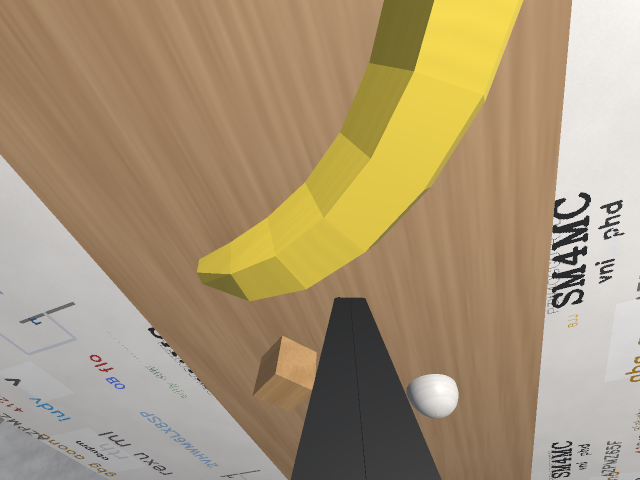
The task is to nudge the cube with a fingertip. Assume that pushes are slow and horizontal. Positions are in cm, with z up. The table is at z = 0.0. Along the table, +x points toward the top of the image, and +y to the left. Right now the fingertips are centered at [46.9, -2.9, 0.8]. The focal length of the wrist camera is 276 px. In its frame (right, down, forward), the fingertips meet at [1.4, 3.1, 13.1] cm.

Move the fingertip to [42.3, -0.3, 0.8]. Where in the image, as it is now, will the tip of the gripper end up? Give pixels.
[297, 365]

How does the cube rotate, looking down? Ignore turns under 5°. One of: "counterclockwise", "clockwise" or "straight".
clockwise

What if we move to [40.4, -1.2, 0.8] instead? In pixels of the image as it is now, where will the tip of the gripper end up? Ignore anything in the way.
[313, 386]

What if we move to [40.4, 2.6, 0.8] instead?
[249, 385]

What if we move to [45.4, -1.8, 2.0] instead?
[324, 347]

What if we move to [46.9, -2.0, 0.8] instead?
[329, 305]

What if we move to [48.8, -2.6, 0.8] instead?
[343, 272]
